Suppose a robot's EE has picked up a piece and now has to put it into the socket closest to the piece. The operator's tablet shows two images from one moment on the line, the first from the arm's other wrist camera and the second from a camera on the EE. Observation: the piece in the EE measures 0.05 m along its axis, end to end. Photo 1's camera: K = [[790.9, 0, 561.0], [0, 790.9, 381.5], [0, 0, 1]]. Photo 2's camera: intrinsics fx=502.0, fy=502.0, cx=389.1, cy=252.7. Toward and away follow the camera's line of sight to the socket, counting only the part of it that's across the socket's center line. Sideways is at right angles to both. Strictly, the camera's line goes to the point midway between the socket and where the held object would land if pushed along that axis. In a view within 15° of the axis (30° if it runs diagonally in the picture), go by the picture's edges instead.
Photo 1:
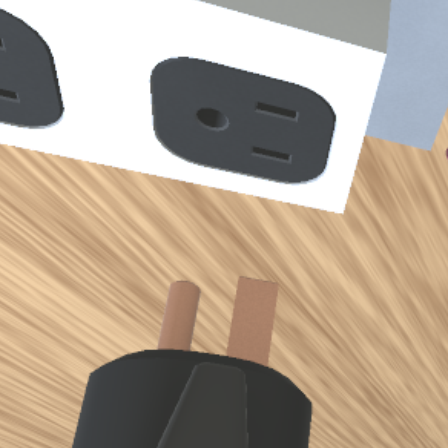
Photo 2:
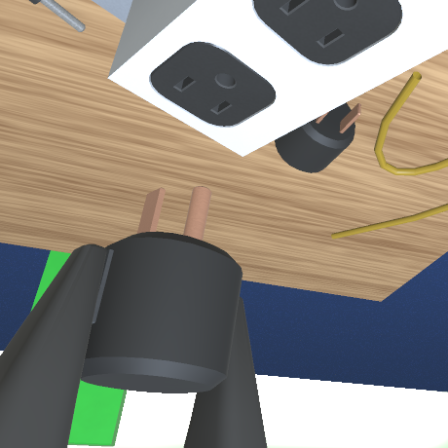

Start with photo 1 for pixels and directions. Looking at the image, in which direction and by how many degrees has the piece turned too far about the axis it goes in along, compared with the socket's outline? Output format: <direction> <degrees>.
clockwise 2
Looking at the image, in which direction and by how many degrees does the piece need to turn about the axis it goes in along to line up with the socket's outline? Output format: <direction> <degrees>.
counterclockwise 2
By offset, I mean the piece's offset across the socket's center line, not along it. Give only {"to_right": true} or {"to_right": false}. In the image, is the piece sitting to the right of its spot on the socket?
{"to_right": true}
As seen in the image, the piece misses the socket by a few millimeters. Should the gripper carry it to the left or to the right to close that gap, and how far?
To the left, 1.1 mm
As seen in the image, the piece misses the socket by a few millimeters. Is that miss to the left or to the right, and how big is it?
To the right, 1.1 mm
